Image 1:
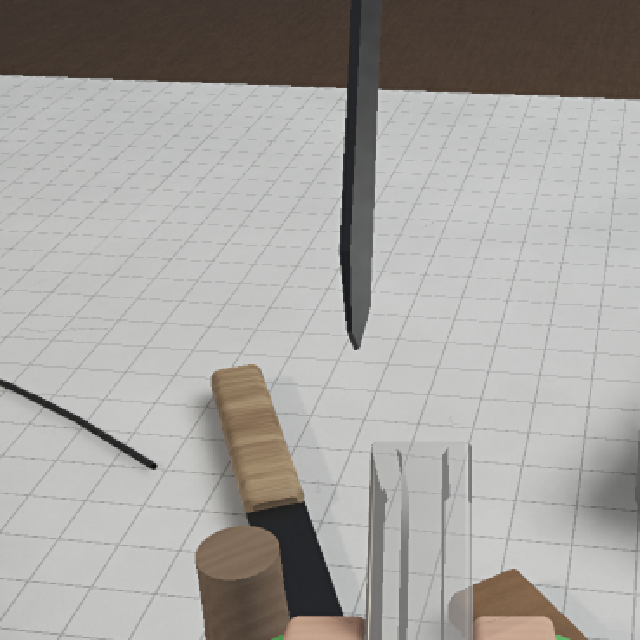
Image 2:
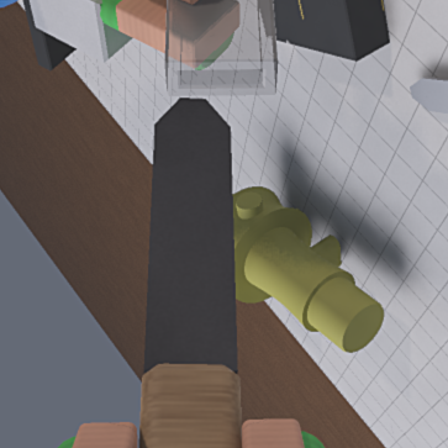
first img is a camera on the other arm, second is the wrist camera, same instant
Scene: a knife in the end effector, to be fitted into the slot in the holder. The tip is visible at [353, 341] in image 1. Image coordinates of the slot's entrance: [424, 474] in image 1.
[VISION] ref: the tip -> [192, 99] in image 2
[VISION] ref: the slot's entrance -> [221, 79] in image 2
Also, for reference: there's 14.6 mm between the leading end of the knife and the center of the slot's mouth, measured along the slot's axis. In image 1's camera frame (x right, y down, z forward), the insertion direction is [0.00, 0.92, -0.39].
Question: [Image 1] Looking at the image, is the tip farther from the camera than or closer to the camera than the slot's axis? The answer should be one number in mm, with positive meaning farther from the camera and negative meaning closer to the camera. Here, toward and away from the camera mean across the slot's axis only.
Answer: -5.4
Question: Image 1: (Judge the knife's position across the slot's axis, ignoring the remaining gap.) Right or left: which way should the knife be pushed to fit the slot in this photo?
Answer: It should be pushed to the right.
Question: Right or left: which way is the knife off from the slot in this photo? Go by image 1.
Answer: It's off to the left.
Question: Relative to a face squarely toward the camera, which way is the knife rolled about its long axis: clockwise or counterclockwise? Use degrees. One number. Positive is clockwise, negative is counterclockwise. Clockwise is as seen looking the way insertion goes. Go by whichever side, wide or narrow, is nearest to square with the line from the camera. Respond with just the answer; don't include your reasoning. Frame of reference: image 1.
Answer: 11
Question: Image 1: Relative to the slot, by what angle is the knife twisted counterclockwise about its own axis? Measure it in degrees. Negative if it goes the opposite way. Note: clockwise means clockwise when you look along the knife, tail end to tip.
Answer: -5
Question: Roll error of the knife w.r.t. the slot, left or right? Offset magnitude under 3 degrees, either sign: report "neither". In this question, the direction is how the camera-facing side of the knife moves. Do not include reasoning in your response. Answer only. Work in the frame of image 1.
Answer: left
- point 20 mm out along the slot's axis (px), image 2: [222, 146]
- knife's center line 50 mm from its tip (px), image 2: [191, 309]
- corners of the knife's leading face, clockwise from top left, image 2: [180, 97], [205, 98], [205, 100], [180, 99]
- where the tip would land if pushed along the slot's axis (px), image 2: [193, 50]
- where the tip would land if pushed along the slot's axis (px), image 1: [348, 458]
